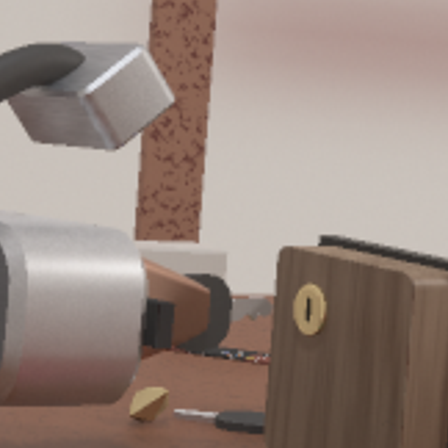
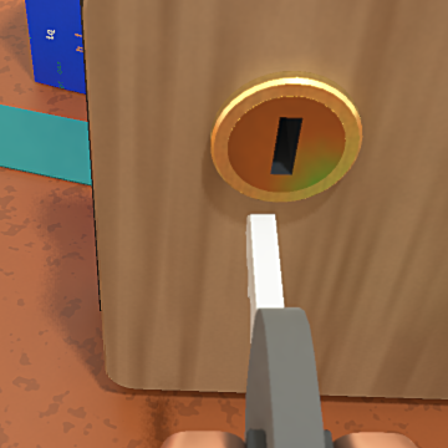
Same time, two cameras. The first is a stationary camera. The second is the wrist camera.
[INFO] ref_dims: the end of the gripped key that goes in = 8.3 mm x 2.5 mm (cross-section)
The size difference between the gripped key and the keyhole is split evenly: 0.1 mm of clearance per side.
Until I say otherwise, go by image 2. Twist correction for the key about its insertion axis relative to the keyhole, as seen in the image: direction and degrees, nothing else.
clockwise 2°
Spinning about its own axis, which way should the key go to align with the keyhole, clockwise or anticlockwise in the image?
It should go clockwise.
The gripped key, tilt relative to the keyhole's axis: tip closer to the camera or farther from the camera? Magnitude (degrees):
0°
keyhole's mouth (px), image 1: (308, 309)
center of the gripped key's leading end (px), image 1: (270, 309)
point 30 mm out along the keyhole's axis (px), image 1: (238, 311)
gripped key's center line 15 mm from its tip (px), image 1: (235, 310)
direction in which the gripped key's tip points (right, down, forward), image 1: [0.77, 0.01, 0.64]
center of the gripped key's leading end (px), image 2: (258, 224)
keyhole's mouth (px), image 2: (286, 146)
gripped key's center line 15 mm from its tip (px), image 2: (266, 329)
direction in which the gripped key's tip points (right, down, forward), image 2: [0.01, -0.79, 0.61]
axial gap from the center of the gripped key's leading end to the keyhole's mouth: 13.6 mm
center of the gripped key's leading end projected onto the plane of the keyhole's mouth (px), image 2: (252, 147)
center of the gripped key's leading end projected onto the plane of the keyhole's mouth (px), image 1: (301, 308)
